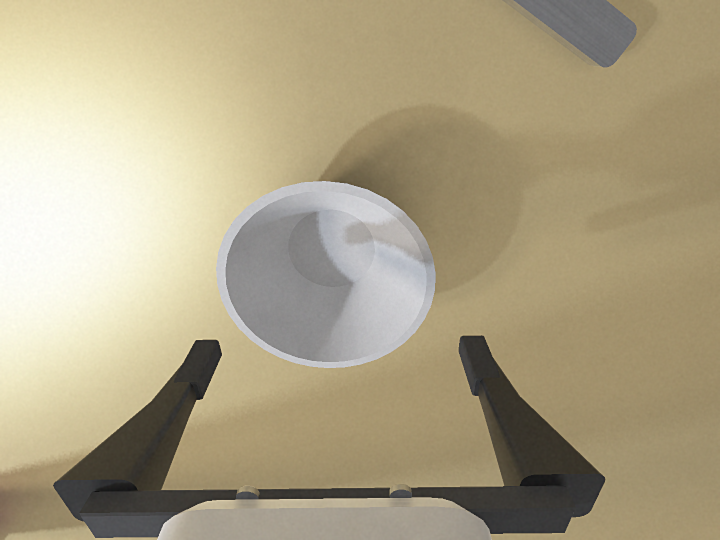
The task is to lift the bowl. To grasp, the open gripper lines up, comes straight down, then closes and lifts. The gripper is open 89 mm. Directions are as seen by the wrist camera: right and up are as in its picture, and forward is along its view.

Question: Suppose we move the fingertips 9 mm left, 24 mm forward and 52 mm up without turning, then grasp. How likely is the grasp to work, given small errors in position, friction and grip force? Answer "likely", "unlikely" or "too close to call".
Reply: likely
